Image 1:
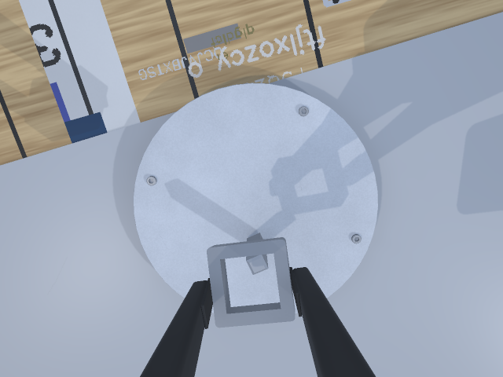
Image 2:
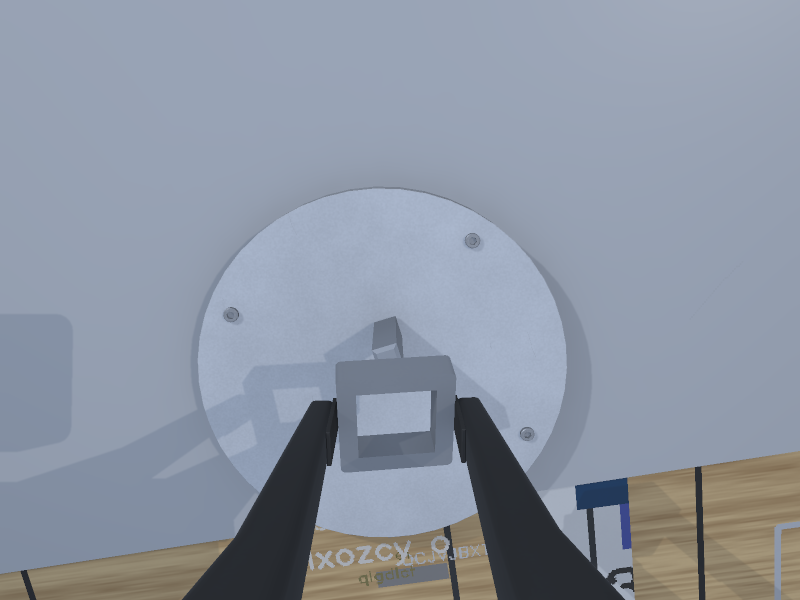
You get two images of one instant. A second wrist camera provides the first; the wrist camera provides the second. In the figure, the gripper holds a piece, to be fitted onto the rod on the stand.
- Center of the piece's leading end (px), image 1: (252,278)
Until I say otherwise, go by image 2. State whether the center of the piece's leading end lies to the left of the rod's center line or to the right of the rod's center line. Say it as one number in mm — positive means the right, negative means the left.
1.4
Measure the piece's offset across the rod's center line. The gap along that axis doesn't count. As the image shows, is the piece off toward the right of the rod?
Yes
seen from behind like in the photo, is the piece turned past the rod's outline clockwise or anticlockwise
clockwise
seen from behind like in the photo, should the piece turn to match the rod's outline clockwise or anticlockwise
anticlockwise
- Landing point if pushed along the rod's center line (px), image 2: (393,374)
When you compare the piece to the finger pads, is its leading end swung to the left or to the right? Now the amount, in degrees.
5° left
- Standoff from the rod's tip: 20.2 mm
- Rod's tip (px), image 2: (387,359)
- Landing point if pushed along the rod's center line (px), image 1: (252,256)
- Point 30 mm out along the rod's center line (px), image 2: (387,404)
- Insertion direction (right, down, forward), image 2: [-0.02, -0.24, 0.97]
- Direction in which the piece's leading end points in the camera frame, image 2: [-0.11, -0.47, 0.88]
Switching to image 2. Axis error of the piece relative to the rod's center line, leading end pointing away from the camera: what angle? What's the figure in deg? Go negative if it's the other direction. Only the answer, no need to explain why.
-14
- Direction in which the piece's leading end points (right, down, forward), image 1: [0.12, 0.04, 0.99]
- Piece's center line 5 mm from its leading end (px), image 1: (251,281)
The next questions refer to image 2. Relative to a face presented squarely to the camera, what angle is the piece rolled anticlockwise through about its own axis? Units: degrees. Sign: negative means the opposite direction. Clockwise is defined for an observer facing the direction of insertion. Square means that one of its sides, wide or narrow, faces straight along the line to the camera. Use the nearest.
-7
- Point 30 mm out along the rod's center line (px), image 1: (258,303)
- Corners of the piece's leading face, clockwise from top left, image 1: (211,245), (285,236), (295,313), (220,320)
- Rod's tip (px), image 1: (257,265)
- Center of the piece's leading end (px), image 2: (393,404)
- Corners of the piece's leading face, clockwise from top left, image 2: (334,361), (450,354), (446,442), (340,450)
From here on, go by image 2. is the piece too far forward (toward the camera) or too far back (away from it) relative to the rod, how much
too far back, 4.2 mm
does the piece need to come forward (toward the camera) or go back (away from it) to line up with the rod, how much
forward, 4.2 mm
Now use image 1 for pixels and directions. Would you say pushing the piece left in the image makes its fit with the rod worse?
Yes
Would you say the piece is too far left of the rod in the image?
Yes
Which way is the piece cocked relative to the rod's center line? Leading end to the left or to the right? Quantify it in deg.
7° right
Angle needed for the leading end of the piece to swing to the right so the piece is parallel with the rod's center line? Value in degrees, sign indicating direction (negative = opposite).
-7
